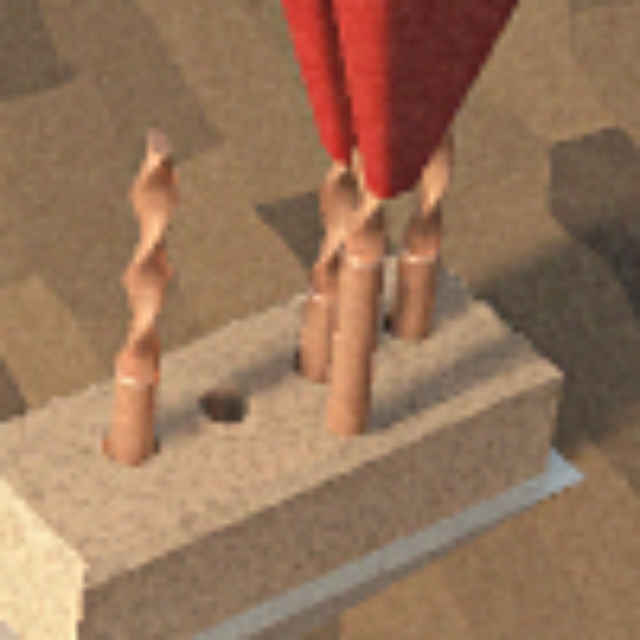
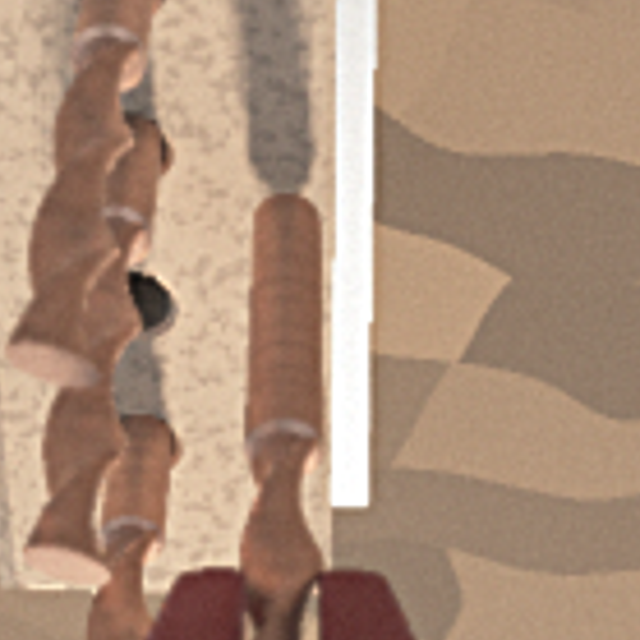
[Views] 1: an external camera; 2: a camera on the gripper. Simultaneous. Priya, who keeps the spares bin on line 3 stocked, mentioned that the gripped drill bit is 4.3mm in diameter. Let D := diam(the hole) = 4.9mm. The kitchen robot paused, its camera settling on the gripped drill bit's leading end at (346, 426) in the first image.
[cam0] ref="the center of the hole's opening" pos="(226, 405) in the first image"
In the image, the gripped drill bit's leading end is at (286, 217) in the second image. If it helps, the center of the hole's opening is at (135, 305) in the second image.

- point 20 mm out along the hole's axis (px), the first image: (241, 257)
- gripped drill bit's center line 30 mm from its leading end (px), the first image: (370, 202)
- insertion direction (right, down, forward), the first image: [-0.05, 0.71, 0.71]
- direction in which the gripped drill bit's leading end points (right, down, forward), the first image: [-0.04, 0.70, 0.71]
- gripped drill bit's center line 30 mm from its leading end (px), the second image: (282, 528)
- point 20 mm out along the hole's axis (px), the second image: (111, 495)
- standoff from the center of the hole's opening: 1.1 mm
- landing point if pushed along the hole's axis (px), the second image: (287, 208)
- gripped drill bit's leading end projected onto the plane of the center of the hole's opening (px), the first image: (345, 434)

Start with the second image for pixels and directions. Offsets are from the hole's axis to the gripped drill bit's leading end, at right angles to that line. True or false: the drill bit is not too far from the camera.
True

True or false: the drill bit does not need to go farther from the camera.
False

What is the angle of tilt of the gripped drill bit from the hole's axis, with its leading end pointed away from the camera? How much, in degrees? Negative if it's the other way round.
-1

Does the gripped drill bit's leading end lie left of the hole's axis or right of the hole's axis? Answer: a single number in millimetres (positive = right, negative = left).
9.4

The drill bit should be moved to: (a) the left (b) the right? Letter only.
a

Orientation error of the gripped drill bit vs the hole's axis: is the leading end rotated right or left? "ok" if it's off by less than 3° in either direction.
ok
